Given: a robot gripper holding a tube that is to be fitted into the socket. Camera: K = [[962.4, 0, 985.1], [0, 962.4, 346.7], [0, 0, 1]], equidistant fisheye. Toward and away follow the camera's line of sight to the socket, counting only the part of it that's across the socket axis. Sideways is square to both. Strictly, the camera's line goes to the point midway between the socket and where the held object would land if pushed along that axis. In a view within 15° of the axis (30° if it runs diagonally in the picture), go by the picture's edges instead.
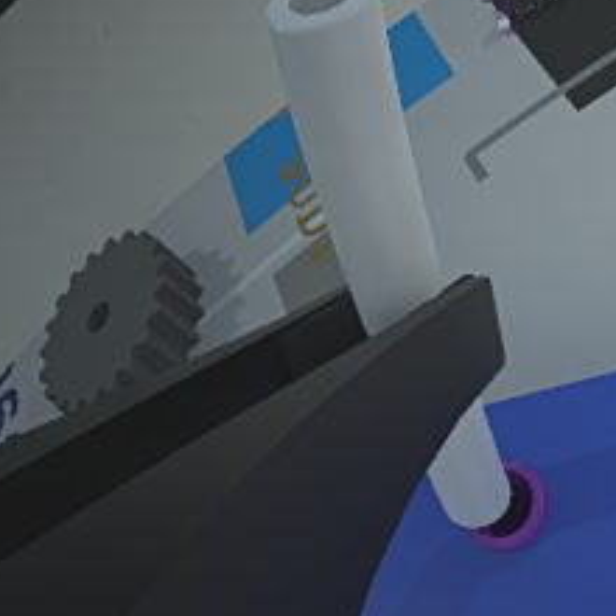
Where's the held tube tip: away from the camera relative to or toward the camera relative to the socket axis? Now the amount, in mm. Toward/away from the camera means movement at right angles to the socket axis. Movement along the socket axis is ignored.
2.0 mm away
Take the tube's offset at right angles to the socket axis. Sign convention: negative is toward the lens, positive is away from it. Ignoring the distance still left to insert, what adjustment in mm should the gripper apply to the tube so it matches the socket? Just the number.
-2.0
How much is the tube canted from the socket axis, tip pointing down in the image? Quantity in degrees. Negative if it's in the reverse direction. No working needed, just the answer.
17
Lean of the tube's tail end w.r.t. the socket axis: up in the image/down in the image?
up
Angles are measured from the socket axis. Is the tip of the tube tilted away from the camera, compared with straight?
Yes
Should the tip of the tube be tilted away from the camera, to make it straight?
No
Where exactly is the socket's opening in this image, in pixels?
[501, 503]
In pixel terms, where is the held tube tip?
[476, 495]
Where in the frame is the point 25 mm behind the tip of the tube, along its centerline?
[440, 406]
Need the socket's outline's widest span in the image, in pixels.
71
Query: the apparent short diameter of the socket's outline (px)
59
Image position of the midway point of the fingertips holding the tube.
[429, 318]
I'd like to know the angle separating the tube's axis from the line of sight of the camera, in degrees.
33
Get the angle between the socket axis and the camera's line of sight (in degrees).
33
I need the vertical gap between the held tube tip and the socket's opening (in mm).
4.5
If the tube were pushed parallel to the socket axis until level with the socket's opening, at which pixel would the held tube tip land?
[489, 504]
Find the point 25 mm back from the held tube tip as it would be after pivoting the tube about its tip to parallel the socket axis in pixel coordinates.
[397, 438]
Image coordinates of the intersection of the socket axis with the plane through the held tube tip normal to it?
[489, 494]
